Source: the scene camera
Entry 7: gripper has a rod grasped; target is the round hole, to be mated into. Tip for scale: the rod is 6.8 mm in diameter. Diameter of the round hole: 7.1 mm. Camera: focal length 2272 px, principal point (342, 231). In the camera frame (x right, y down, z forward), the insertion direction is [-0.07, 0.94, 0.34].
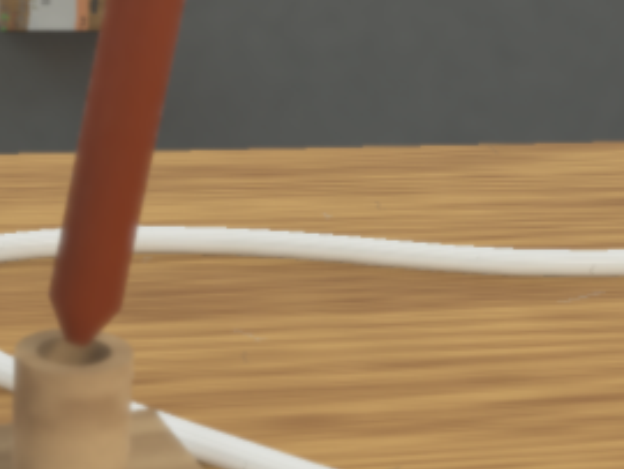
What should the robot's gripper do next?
Swing the rod's top 9 degrees to the left and 3 degrees nearer to the camera, pivoting on its leading end. Shift the rod 2.7 mm further from the camera. Then guide it straight in.

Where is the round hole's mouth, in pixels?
(74, 351)

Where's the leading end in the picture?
(76, 341)

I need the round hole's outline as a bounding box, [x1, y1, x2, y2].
[36, 336, 111, 365]

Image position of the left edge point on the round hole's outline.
(36, 349)

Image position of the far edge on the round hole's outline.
(74, 336)

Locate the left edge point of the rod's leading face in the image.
(64, 339)

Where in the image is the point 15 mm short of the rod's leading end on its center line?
(107, 188)

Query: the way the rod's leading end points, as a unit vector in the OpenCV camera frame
[-0.22, 0.94, 0.27]

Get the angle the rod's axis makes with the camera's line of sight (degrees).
70 degrees

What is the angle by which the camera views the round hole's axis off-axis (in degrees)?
67 degrees

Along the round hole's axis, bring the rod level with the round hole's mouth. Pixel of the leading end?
(76, 362)

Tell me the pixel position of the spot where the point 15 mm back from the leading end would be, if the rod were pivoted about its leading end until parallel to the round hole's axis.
(82, 188)

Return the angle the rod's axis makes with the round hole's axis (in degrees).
9 degrees

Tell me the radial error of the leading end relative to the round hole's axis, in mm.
2.7 mm
